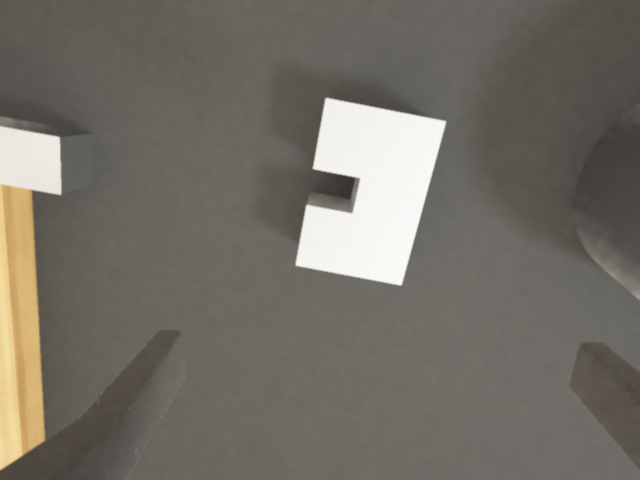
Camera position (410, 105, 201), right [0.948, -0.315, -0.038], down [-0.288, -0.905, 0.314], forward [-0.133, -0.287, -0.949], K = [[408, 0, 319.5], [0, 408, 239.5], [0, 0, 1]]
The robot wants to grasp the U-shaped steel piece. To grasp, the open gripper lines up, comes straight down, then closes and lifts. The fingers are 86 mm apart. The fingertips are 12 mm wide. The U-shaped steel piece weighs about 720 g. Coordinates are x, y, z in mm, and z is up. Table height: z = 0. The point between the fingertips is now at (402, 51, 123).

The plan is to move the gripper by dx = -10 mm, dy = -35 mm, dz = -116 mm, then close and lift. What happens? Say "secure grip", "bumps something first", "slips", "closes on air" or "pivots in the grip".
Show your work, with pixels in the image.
Open fingertips: (272, 285) and (438, 290)
Their height above the table: 7 mm
Way in: clear.
Between the pads: nothing. They close 6 mm to the side of it.
Answer: closes on air

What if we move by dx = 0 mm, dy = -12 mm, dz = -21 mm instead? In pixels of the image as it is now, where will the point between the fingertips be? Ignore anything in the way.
(381, 351)

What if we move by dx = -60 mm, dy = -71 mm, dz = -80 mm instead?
(279, 414)

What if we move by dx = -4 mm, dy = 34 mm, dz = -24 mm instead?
(314, 200)

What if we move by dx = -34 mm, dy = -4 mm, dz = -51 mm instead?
(271, 307)

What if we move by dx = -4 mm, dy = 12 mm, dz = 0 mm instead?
(340, 317)

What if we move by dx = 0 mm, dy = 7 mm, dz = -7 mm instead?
(365, 318)
